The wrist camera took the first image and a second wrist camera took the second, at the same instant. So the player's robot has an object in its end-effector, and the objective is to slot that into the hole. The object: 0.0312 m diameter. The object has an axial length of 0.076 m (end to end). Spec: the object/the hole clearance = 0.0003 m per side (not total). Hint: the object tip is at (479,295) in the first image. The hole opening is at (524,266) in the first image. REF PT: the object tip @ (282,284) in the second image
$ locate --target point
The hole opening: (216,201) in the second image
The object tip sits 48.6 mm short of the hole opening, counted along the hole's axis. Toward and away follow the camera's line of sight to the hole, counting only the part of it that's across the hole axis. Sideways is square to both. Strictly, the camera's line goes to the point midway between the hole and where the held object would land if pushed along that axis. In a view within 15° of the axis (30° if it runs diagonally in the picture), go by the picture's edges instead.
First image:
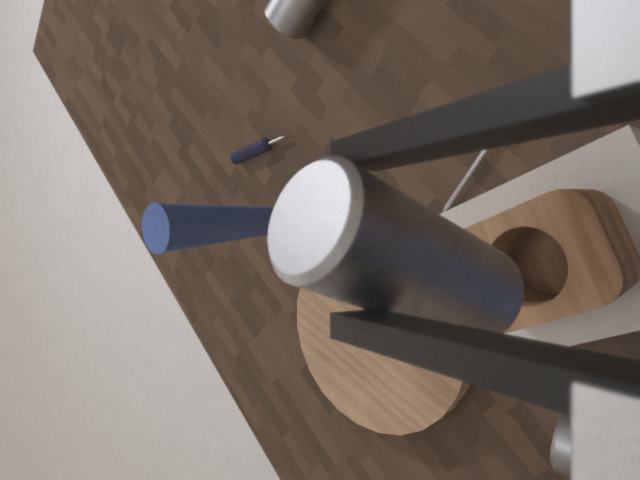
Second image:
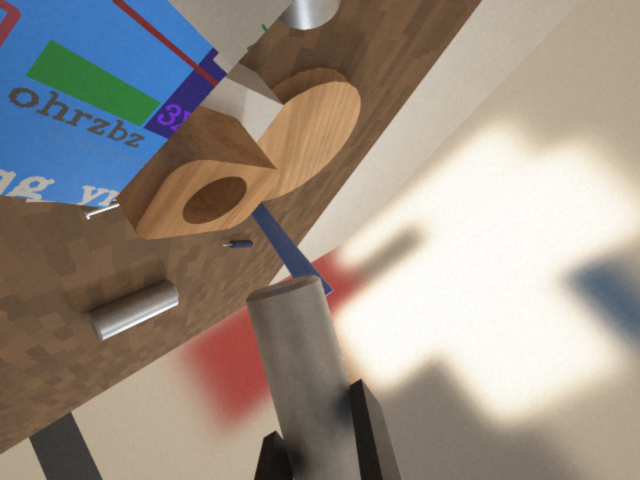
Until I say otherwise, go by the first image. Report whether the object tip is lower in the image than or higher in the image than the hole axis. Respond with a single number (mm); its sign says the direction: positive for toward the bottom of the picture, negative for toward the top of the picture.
4.1
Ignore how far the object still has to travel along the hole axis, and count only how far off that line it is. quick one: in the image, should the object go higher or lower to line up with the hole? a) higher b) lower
a
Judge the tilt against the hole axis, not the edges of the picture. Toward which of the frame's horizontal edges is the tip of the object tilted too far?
Toward the bottom edge
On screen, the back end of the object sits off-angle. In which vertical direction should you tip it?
Down
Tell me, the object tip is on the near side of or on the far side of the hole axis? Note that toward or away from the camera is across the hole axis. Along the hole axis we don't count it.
near side
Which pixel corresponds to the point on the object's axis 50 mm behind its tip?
(378,249)
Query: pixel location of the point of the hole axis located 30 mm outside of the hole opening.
(494,277)
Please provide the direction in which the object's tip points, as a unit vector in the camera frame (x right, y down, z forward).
[0.72, 0.31, 0.63]
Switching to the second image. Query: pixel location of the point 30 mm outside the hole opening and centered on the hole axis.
(253,253)
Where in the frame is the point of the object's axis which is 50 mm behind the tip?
(315,404)
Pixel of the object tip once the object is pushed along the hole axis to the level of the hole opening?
(219,195)
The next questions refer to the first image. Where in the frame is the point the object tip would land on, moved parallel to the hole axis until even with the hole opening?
(532,275)
